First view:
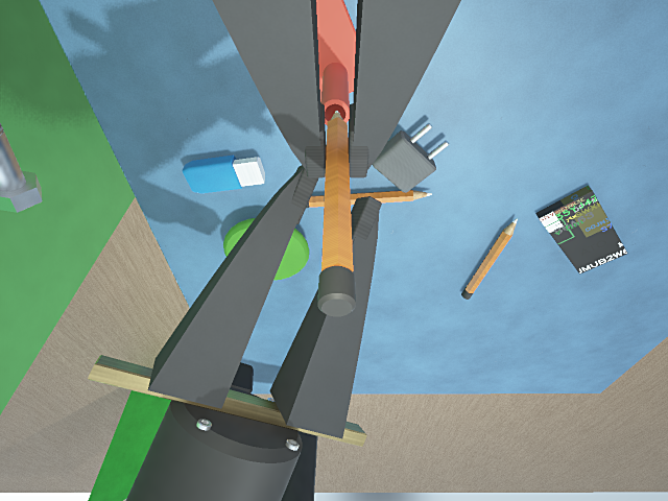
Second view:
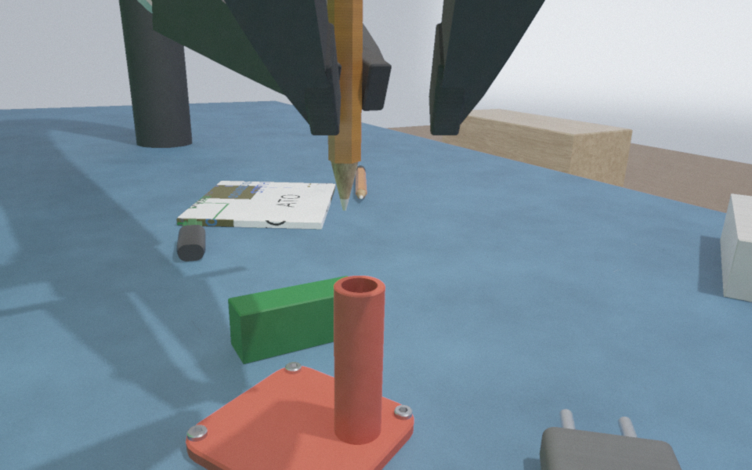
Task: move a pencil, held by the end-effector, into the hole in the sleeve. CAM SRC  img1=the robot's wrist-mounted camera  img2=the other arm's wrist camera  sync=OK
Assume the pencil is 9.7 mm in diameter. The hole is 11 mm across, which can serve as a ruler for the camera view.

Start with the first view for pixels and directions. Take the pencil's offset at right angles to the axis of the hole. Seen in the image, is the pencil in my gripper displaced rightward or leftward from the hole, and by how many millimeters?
Rightward, 0.8 mm

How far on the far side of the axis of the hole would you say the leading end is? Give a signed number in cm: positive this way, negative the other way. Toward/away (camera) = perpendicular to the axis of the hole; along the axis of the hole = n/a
-1.11

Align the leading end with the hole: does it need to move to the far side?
yes
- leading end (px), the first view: (336, 111)
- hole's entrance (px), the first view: (335, 114)
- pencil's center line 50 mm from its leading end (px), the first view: (336, 174)
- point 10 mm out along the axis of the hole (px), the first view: (335, 123)
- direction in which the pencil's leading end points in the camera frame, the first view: [0.00, -0.71, 0.70]
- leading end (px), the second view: (344, 210)
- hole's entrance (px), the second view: (359, 285)
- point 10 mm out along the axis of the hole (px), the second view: (359, 253)
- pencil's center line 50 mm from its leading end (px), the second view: (345, 34)
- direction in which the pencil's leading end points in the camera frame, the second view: [-0.03, 0.94, 0.33]
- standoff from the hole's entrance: 2.02 cm
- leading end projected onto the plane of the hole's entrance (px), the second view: (344, 271)
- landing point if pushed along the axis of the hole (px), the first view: (336, 92)
